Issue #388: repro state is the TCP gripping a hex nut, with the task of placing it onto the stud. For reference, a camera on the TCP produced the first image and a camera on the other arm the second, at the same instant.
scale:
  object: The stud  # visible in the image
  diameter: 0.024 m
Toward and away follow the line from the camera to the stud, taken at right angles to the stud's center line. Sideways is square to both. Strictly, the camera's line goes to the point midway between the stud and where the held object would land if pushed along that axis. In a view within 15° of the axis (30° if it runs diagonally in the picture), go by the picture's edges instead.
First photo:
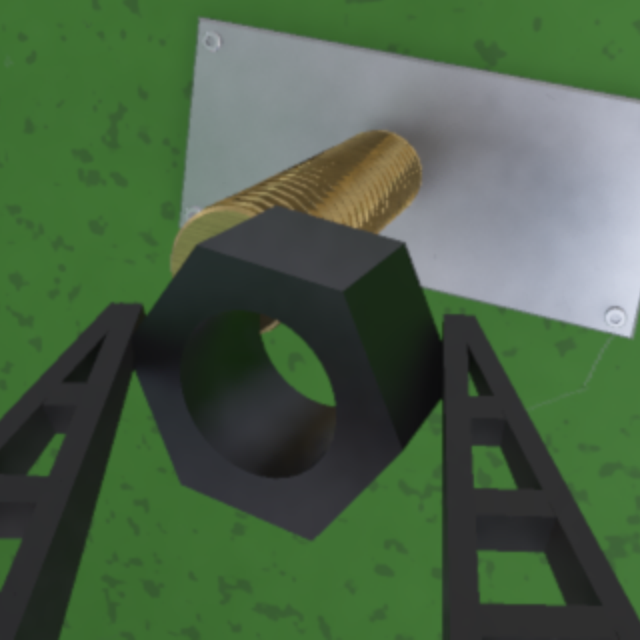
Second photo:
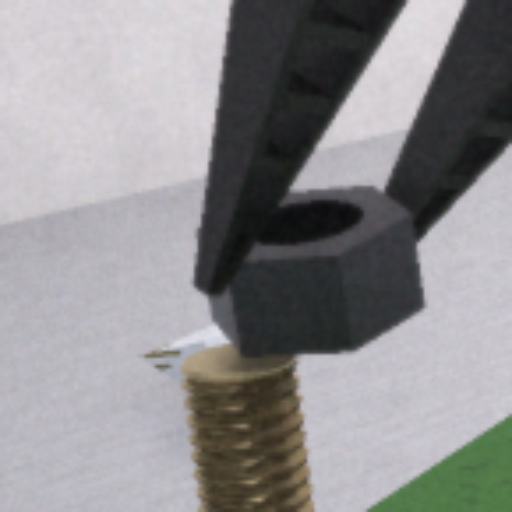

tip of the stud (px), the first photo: (230, 273)
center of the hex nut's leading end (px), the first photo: (326, 334)
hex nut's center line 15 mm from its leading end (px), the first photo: (276, 377)
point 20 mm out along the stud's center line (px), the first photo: (165, 317)
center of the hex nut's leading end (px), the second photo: (316, 315)
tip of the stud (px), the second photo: (237, 357)
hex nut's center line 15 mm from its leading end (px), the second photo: (305, 247)
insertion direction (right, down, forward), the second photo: [0.13, 0.97, 0.20]
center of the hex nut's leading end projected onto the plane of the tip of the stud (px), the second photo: (318, 333)
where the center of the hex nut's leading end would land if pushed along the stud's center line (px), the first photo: (335, 325)
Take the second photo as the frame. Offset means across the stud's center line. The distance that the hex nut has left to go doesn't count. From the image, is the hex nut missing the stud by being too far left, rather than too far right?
No
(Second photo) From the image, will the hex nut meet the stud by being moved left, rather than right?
Yes
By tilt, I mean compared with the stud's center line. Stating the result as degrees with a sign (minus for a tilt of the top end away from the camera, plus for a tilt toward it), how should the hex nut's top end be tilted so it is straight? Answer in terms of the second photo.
-8°
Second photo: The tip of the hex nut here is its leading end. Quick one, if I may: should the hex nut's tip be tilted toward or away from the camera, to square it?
Toward
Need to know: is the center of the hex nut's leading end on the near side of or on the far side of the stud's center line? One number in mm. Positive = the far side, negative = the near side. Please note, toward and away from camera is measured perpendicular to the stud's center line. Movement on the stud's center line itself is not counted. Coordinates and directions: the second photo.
+10.4
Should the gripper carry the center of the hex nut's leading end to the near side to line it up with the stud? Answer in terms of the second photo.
yes
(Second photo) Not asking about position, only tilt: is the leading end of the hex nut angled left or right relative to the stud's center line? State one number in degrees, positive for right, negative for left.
+3
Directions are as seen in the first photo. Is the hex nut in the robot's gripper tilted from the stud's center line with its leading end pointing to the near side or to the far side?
near side
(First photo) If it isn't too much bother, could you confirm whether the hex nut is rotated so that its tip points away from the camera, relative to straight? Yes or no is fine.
No
